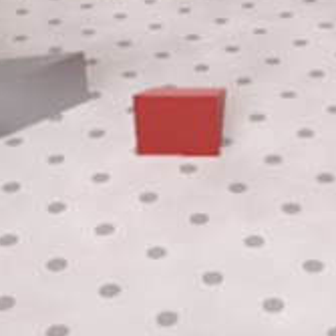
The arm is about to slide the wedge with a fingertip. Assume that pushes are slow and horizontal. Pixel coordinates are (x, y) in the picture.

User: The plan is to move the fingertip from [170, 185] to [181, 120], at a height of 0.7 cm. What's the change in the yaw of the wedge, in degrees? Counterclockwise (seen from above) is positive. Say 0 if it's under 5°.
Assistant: 0
